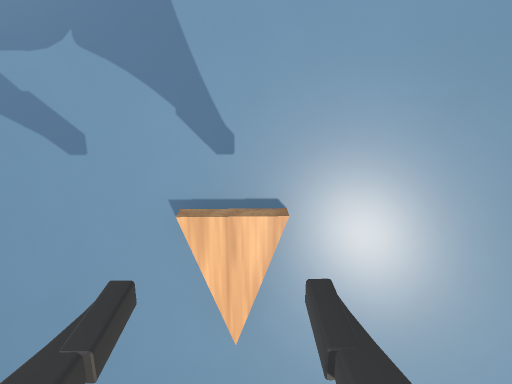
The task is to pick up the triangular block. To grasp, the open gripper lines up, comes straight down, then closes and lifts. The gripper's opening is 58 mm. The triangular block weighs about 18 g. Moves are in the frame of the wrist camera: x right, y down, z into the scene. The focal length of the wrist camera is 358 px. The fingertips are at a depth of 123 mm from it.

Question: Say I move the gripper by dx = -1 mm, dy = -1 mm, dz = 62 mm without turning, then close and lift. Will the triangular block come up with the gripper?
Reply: No

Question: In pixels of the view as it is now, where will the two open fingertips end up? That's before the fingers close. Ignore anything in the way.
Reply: (173, 257) and (286, 256)
